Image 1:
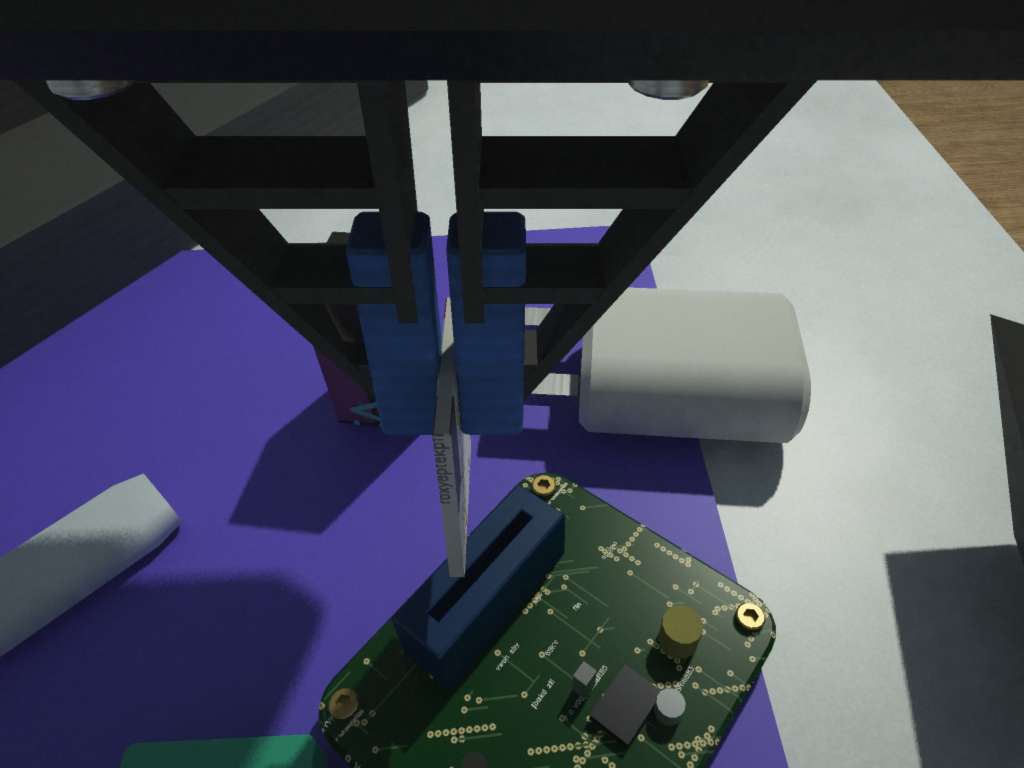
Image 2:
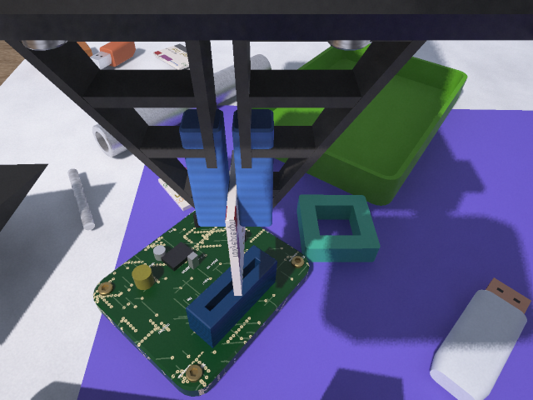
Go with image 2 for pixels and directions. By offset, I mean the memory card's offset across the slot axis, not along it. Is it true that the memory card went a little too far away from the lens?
No

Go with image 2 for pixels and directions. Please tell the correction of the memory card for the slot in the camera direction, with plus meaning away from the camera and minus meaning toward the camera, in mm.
+1.6 mm

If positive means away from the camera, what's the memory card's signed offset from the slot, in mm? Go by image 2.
-1.6 mm

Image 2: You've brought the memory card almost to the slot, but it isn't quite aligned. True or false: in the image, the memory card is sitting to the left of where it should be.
False

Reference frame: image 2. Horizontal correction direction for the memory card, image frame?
left

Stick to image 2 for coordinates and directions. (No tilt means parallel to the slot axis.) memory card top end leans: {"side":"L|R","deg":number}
{"side":"L","deg":2}

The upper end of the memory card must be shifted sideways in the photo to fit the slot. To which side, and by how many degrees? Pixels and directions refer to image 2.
Right, 2°

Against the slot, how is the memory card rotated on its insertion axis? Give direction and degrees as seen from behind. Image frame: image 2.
Anticlockwise 39°

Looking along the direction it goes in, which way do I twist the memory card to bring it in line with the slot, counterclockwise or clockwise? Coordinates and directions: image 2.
Twist it 39° clockwise.
